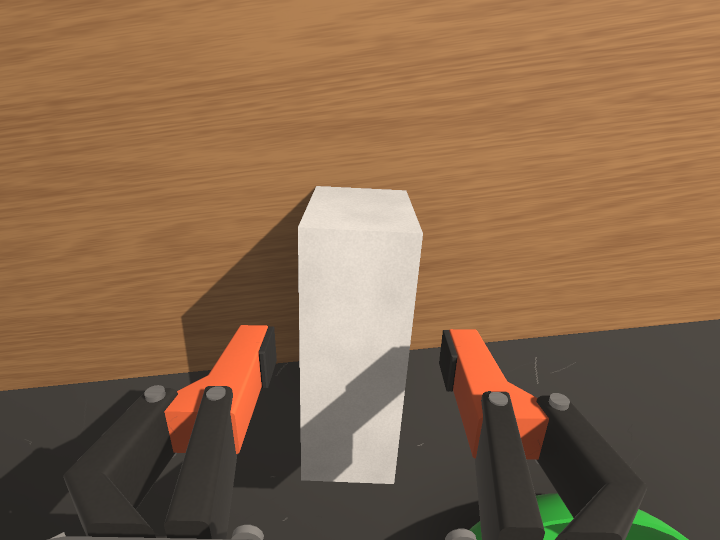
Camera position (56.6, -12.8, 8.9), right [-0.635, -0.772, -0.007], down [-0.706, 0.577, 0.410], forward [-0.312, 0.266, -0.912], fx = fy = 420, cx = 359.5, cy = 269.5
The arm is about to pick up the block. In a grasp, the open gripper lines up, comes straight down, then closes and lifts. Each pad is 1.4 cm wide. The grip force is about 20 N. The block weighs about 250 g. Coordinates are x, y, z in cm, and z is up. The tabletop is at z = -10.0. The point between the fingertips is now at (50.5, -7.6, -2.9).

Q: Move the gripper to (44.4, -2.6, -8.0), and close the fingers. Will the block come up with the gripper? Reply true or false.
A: true

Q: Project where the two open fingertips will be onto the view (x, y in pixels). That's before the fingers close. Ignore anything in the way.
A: (307, 413) and (412, 415)

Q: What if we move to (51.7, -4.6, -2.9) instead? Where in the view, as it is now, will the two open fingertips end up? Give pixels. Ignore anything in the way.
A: (187, 365) and (348, 368)

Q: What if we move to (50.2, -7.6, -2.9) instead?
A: (282, 349) and (446, 352)

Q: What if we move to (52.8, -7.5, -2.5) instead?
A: (219, 303) and (397, 307)

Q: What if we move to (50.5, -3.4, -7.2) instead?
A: (228, 337) and (349, 339)

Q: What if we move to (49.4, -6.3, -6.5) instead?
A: (288, 326) and (416, 328)

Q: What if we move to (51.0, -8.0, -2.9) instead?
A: (275, 327) and (443, 330)

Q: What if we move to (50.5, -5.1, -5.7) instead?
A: (246, 334) and (380, 337)
